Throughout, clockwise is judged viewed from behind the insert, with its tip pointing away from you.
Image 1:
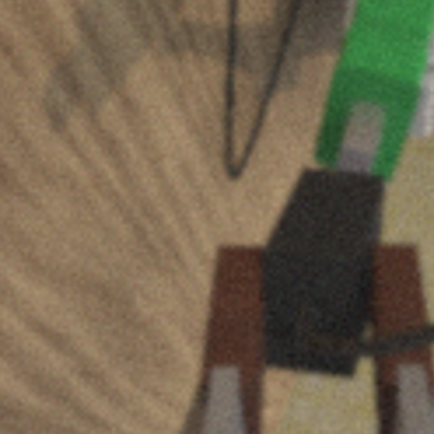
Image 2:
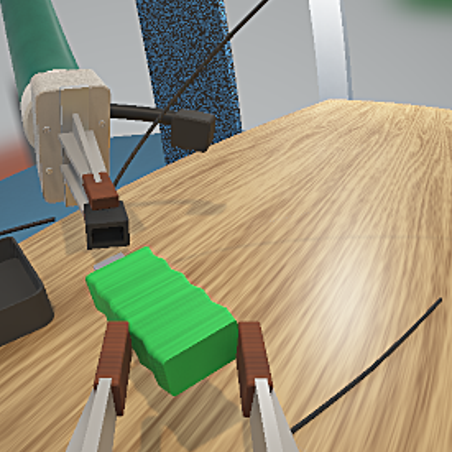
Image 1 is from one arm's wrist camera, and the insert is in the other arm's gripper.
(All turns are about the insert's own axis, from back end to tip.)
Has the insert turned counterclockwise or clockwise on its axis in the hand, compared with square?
Counterclockwise
